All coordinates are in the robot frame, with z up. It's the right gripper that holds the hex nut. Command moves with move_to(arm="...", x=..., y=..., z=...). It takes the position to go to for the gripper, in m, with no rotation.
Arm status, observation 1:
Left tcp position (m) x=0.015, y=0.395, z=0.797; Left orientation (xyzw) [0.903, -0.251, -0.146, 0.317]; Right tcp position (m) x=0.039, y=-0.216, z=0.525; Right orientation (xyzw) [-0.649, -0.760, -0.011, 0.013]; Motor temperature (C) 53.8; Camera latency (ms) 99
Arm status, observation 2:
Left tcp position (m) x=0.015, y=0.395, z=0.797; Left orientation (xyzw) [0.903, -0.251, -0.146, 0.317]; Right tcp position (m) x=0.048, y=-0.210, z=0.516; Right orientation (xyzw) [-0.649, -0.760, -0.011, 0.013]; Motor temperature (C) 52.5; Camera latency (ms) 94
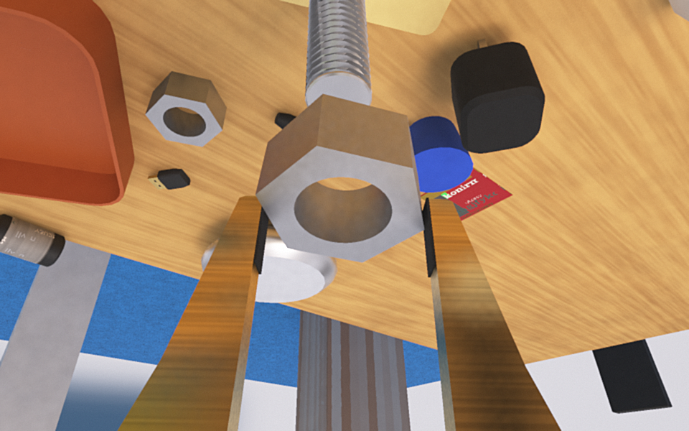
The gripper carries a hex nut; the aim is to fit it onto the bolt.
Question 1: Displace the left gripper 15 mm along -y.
move_to(arm="left", x=0.015, y=0.380, z=0.797)
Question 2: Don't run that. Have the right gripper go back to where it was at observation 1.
move_to(arm="right", x=0.039, y=-0.216, z=0.525)
